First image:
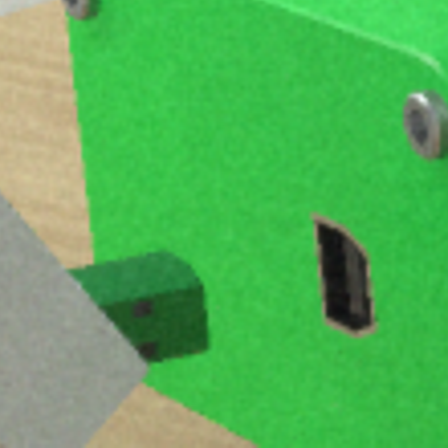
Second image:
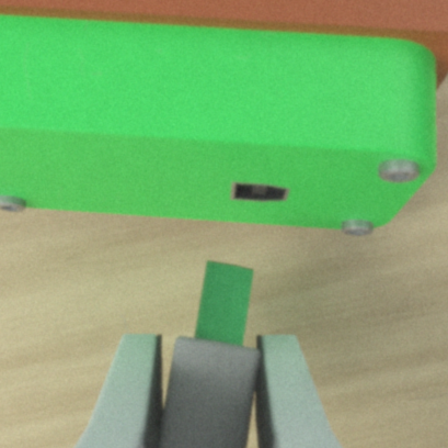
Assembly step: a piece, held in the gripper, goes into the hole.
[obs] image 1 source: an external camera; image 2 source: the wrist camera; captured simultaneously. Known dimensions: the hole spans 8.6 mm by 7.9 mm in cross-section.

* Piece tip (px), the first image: (191, 305)
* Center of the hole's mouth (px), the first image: (345, 279)
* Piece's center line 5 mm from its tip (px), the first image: (135, 316)
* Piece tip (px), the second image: (230, 268)
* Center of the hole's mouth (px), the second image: (259, 192)
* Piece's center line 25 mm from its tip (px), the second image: (204, 434)
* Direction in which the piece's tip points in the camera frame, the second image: [0.17, -0.95, 0.27]
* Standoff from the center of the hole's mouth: 12 mm
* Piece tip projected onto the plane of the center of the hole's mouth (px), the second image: (234, 192)
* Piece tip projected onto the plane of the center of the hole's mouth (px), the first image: (322, 275)
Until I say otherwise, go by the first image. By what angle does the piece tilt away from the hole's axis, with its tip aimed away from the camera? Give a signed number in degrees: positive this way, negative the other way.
-5
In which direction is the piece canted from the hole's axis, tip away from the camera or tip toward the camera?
Toward
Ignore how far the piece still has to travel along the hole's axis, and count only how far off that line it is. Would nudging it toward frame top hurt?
Yes
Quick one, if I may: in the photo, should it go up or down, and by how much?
Down, 1 mm
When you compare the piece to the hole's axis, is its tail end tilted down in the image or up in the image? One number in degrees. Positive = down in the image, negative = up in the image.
-2
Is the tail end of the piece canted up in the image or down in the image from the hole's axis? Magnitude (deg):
Up, 2 deg
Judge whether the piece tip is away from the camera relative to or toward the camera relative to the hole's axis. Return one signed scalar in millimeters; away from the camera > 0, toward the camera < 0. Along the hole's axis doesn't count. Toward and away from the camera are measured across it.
4
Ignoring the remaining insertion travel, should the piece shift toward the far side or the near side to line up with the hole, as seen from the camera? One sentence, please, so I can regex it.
It should shift toward the near side.
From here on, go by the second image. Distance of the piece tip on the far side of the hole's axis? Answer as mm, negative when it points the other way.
0
